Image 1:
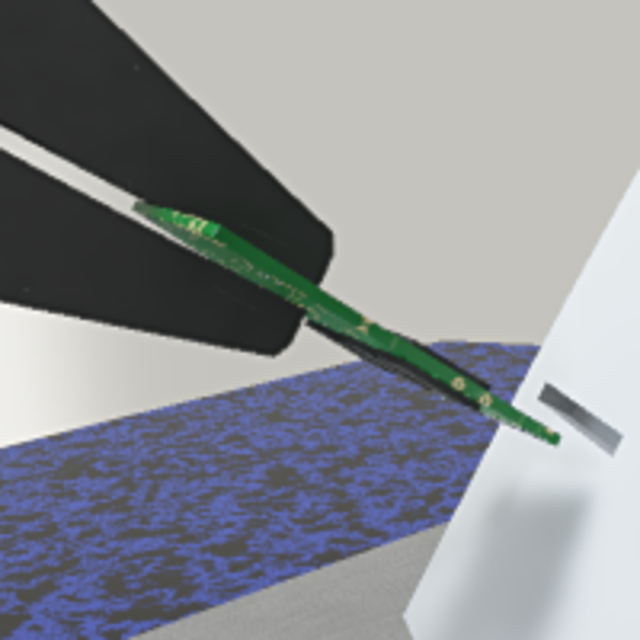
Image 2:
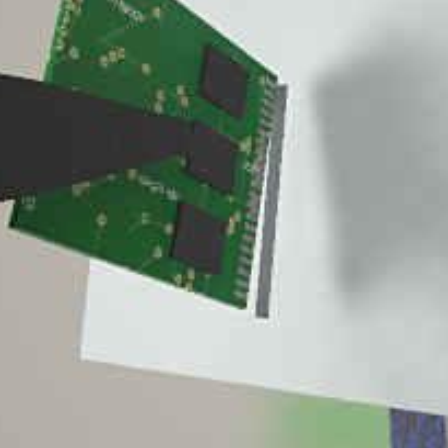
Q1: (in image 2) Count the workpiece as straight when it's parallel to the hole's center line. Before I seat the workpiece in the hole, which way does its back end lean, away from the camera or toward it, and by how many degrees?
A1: Away from the camera, by 5 degrees.
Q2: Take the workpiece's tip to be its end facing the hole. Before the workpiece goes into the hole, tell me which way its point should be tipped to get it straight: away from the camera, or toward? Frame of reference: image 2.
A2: Away
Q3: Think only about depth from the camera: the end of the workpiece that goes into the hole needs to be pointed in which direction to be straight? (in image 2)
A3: Away from the camera
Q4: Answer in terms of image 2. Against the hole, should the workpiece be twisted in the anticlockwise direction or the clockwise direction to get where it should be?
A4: clockwise
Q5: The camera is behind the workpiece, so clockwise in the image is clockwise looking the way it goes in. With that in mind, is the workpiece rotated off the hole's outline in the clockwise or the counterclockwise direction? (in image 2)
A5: It's rotated off in the counterclockwise direction.
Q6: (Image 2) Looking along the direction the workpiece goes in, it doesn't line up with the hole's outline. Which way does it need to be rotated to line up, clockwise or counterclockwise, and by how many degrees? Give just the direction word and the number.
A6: clockwise 6
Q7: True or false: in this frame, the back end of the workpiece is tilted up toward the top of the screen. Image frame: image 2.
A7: True
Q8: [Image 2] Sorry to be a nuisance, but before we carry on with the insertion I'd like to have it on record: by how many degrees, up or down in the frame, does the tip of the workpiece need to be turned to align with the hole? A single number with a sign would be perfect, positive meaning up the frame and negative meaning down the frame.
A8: +13°
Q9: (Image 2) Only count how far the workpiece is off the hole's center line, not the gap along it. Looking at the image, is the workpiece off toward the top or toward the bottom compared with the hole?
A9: It's off toward the top of the image.
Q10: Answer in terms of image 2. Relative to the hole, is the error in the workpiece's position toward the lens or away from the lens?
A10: Toward the lens
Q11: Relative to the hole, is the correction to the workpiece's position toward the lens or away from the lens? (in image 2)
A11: Away from the lens
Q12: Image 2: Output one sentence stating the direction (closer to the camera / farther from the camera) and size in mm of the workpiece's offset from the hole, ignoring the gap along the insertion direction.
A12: The workpiece is 4.9 mm closer to the camera.
